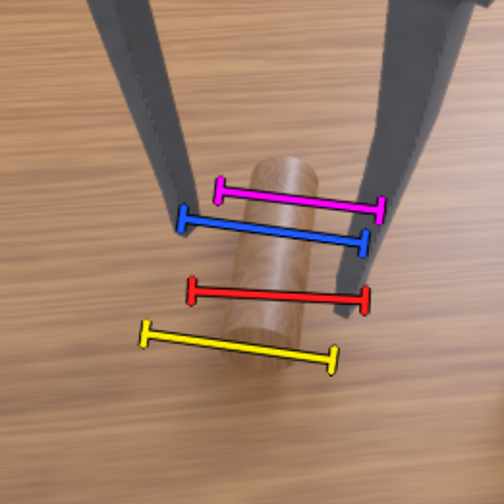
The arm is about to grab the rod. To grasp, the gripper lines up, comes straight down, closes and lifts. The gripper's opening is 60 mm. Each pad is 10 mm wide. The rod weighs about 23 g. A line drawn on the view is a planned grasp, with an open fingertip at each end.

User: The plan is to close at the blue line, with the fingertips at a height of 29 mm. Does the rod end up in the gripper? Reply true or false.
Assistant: false
